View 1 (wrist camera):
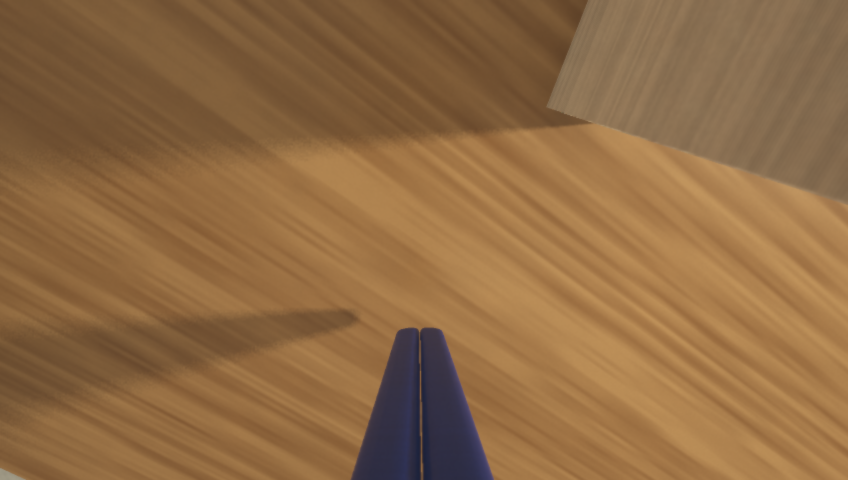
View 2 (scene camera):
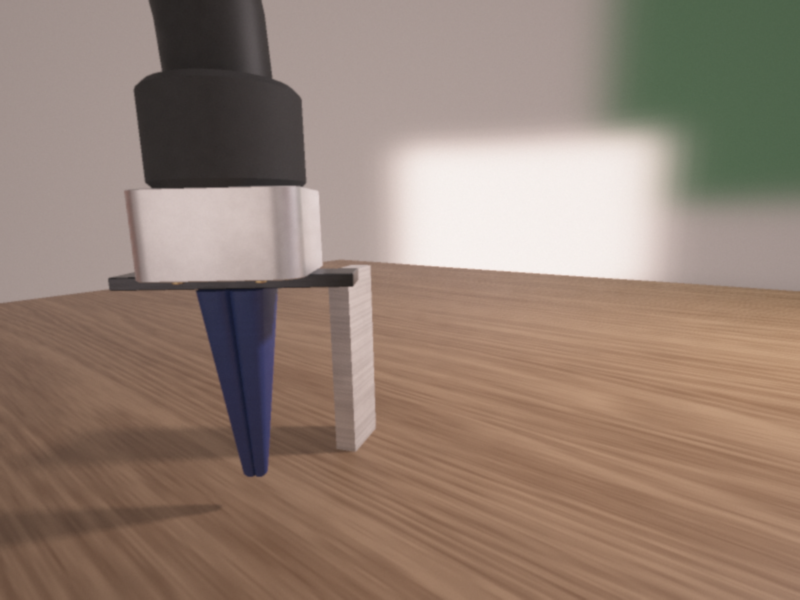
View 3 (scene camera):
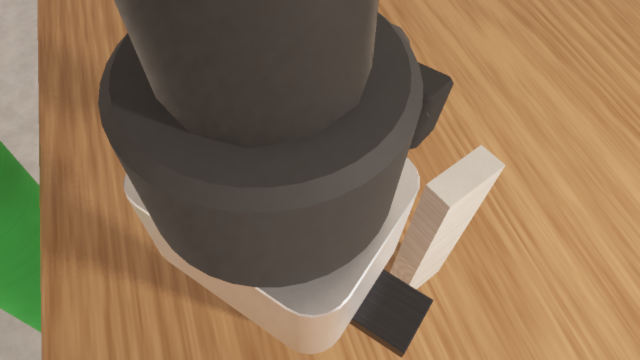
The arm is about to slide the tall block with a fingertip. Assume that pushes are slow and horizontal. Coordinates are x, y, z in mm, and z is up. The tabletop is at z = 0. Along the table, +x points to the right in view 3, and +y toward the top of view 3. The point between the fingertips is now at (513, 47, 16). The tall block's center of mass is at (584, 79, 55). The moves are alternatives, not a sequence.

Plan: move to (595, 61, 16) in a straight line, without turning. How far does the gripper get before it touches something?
About 49 mm

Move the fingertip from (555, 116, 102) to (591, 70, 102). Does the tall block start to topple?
Yes

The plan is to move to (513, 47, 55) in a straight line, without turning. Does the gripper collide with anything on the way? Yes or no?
No
